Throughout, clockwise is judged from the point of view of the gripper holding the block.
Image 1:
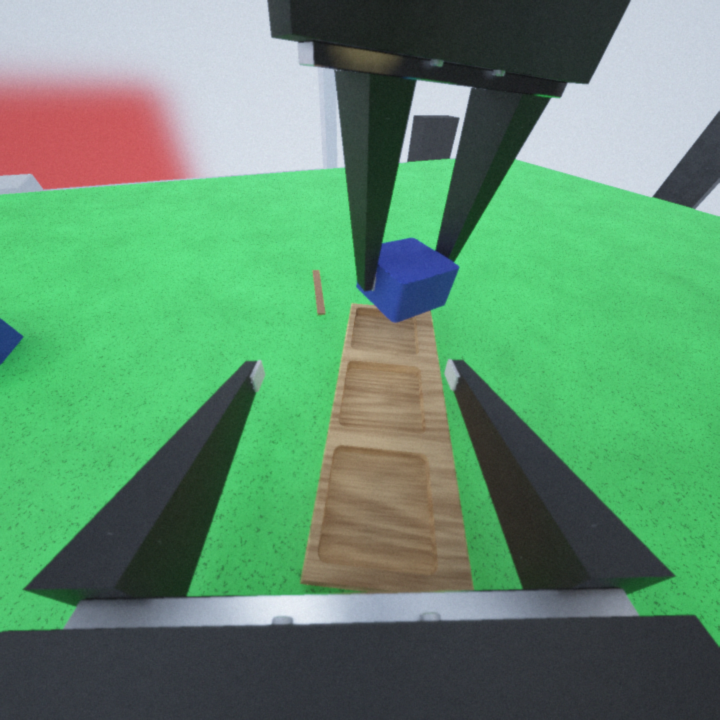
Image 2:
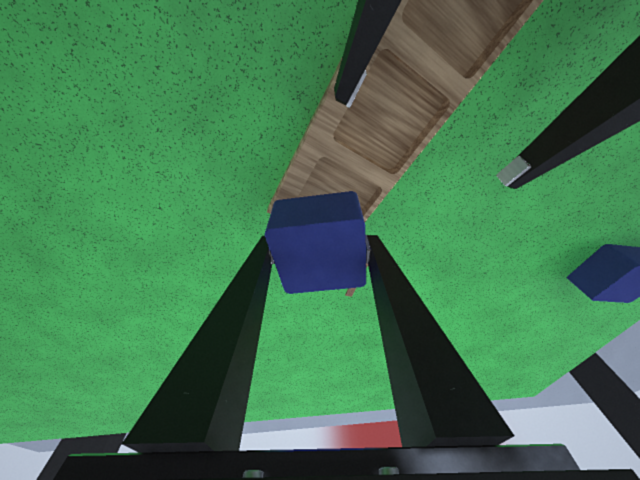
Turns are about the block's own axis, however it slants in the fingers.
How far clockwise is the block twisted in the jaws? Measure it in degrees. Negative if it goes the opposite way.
-8

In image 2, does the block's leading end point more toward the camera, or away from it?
away
